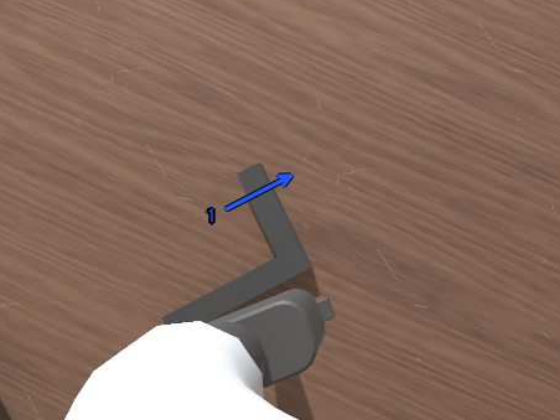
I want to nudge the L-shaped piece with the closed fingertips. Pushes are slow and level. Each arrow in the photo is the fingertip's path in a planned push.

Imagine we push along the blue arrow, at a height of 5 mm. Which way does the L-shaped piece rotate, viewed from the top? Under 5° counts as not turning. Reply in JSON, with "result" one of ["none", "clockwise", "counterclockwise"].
{"result": "clockwise"}
